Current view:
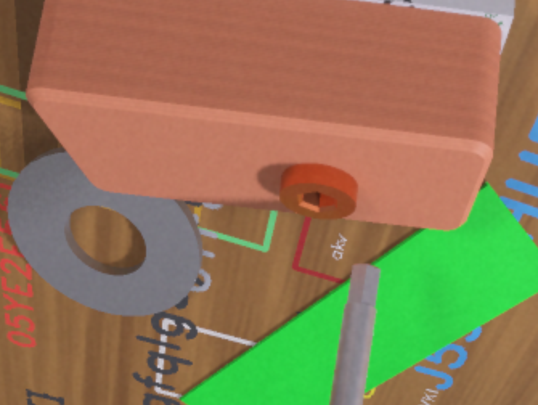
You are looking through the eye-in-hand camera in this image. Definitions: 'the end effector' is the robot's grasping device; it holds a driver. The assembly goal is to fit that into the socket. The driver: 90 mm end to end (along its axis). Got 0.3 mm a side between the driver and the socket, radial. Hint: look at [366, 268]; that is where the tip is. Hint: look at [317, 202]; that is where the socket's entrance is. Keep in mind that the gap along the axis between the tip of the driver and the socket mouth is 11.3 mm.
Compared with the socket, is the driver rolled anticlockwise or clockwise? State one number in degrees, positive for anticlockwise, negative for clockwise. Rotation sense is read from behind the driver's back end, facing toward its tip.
-1
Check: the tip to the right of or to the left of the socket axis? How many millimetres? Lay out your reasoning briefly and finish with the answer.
Tip at [366, 268], socket at [317, 202]
Gap along the axis ≈ 11.3 mm
Pushed straight in, it lands at [371, 224]
Its miss has a component of 55.6 px to the right
Scale that way ≈ 4.24 px/mm
Offset = 55.6 / 4.24 = 13.1 mm
Final answer: 13.1 mm right
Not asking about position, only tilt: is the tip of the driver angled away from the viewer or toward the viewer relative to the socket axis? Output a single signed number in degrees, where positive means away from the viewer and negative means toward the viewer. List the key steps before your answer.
If it were straight, the driver would be seen about 69° from end-on
It's seen about 71° from end-on
Its back end leans 71 - 69 = 2° away from the viewer, so its tip points toward the viewer
Final answer: -2
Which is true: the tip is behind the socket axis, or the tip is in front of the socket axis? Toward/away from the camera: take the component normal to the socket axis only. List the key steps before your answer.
Tip at [366, 268], socket at [317, 202]
Gap along the axis ≈ 11.3 mm
Pushed straight in, it lands at [371, 224]
Its miss has a component of 14.5 px away from the viewer
Scale that way ≈ 1.84 px/mm
Offset = 14.5 / 1.84 = 7.9 mm
Final answer: Behind
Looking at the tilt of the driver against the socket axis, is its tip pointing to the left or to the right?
Right
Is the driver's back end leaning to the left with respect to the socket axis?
Yes
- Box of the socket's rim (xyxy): [301, 193, 333, 210]
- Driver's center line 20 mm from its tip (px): [354, 348]
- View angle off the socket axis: 64°
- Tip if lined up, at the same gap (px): [312, 248]
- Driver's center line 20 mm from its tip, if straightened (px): [358, 348]
